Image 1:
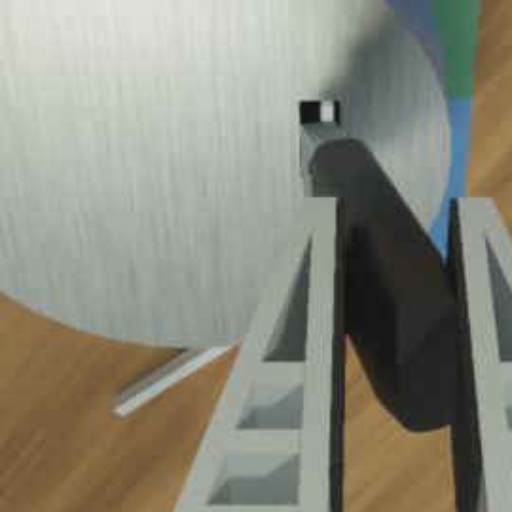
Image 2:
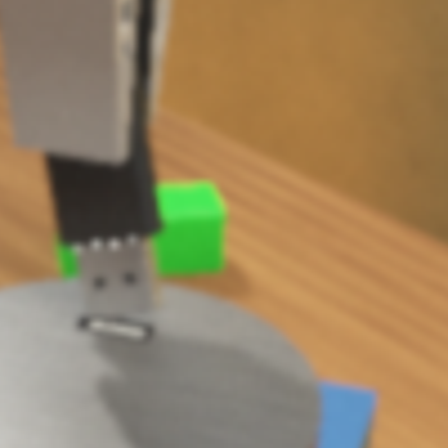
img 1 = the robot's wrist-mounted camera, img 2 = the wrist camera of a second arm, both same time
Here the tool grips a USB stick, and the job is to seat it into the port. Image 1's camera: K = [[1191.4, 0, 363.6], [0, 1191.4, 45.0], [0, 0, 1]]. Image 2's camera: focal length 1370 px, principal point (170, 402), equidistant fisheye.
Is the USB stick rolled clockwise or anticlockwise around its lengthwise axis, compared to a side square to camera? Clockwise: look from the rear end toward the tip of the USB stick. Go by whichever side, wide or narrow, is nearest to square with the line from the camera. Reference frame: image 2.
clockwise

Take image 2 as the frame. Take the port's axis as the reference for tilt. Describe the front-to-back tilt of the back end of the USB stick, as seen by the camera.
Leaning away from the camera

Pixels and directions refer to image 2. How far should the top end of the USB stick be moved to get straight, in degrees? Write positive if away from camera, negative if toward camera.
-19°

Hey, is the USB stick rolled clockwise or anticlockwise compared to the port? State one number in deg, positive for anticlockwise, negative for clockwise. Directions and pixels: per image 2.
1

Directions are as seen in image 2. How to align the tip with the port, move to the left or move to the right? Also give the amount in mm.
2 mm left

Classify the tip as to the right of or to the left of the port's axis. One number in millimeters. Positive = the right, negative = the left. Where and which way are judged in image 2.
2

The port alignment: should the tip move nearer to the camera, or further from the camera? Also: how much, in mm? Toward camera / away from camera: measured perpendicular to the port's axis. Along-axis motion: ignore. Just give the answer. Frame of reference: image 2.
1 mm further

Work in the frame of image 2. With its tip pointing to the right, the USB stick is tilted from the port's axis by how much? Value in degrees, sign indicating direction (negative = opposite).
10
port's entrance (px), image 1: (319, 140)
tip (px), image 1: (319, 166)
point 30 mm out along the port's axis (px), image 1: (311, 321)
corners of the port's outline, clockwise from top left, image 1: (298, 100), (340, 100), (339, 179), (300, 179)
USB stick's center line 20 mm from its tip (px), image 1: (359, 239)
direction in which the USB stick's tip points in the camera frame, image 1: [-0.25, -0.29, 0.92]
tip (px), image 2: (125, 312)
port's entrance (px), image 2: (115, 326)
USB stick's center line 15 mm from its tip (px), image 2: (109, 221)
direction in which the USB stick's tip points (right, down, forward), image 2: [0.16, 0.95, 0.26]
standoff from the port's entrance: 3 mm
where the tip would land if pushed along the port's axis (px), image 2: (125, 328)
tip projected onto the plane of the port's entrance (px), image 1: (319, 151)
